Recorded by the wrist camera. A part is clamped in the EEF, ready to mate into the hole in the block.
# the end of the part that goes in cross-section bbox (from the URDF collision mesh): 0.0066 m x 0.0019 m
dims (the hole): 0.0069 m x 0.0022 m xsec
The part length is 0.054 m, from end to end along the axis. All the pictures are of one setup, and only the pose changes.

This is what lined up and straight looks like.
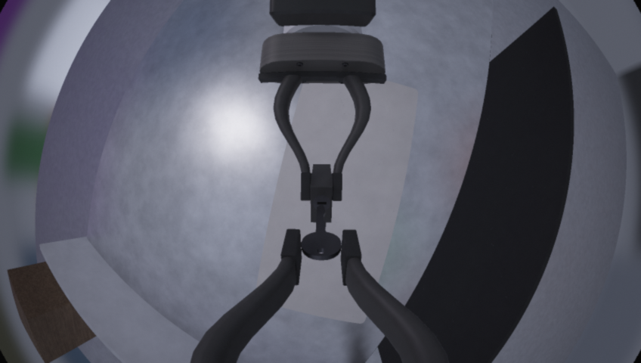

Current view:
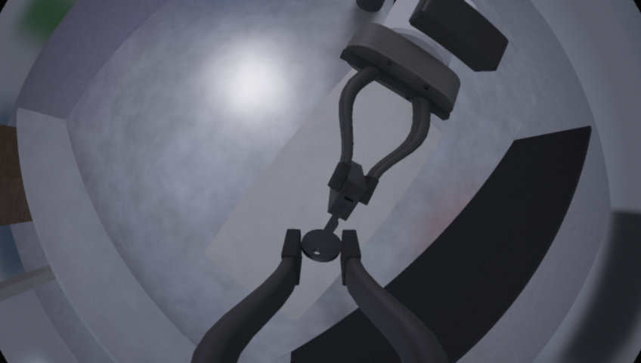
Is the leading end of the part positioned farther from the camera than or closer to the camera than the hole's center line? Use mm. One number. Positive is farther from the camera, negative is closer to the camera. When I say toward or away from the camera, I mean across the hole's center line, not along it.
0.0
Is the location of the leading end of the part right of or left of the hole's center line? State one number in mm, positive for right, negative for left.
-2.6
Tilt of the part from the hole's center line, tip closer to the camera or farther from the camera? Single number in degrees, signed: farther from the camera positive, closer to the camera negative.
-4
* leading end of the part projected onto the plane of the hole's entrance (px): (345, 199)
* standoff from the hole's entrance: 5.0 mm

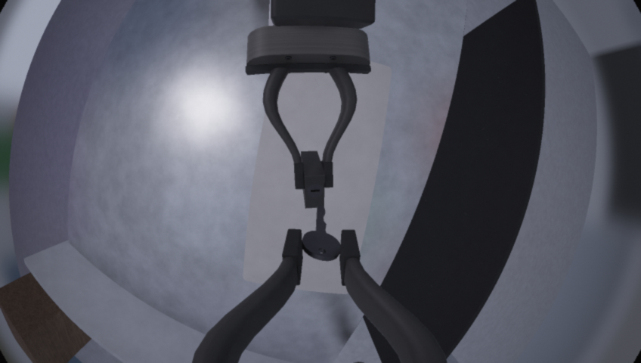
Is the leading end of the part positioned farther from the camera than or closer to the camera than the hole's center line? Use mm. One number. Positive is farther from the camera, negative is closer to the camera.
0.4
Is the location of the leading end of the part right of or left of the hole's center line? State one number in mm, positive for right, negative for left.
2.1
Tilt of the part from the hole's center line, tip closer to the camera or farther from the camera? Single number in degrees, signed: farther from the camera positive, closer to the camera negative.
9
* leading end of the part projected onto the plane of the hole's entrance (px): (318, 190)
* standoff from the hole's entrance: 20.9 mm
